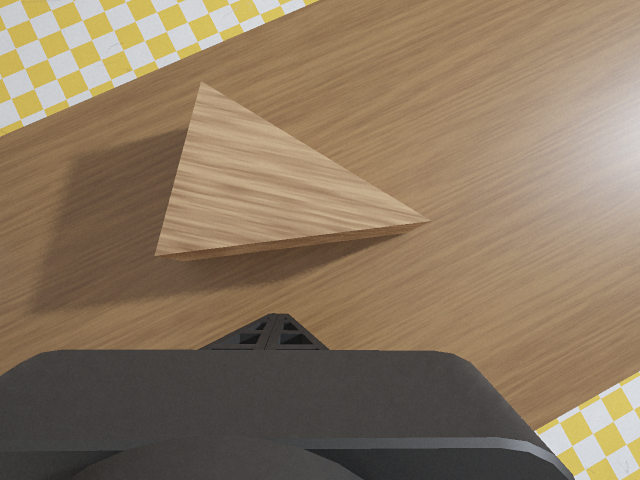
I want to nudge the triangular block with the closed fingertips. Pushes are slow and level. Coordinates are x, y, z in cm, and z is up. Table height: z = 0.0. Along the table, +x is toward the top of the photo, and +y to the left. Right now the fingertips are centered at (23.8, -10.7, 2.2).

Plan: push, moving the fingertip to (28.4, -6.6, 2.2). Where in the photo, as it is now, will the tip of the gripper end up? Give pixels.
(177, 210)

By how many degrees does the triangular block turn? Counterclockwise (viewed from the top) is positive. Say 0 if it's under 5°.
-27

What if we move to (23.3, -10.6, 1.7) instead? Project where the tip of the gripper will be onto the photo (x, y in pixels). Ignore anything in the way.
(278, 335)
